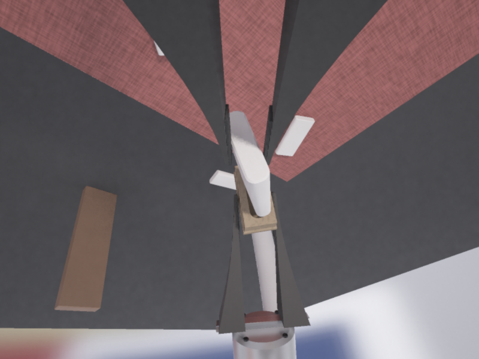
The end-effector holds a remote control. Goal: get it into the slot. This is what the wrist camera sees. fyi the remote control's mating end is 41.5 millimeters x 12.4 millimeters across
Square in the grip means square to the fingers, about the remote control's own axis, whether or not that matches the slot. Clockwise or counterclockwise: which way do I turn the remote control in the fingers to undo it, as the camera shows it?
clockwise
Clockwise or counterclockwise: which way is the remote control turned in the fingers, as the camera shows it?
counterclockwise
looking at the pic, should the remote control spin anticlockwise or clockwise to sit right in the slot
clockwise
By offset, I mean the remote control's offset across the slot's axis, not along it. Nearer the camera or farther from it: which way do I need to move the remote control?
Farther from it.
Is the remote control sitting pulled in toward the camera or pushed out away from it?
Pulled in toward the camera, 2 mm.
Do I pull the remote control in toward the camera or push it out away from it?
Push it out away from the camera, 2 mm.
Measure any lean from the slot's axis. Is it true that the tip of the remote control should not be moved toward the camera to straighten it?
No
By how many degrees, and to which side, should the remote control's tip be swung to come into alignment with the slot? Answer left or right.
5 degrees, left
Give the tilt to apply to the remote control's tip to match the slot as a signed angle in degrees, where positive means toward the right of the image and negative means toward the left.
-5°
